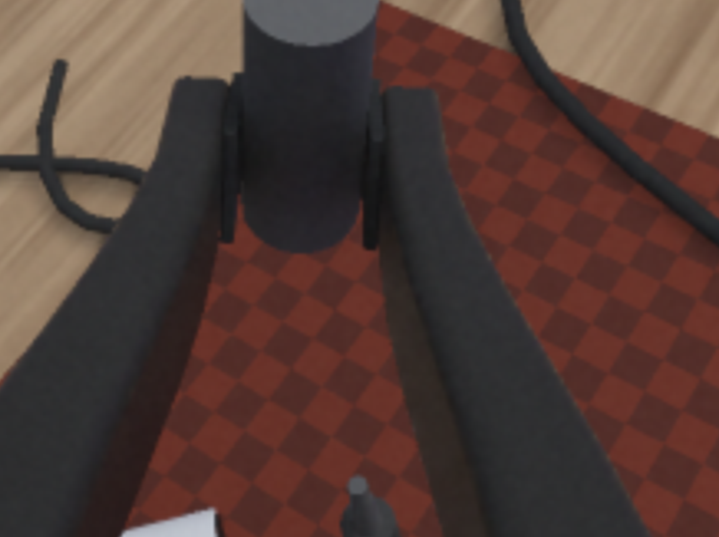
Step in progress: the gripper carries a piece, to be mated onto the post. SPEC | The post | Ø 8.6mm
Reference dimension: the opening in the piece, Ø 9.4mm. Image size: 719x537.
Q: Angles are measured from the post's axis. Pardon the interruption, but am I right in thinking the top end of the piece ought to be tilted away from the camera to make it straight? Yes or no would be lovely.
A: Yes

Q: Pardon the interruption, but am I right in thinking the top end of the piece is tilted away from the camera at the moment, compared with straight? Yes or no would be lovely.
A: No

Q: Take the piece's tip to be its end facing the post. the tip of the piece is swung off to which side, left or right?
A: left

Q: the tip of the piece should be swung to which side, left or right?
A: right

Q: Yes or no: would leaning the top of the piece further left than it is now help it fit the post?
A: yes

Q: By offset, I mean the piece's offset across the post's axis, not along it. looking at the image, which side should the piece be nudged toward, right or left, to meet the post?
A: left

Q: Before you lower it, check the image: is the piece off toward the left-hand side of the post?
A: No

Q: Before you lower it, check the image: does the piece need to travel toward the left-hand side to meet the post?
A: Yes
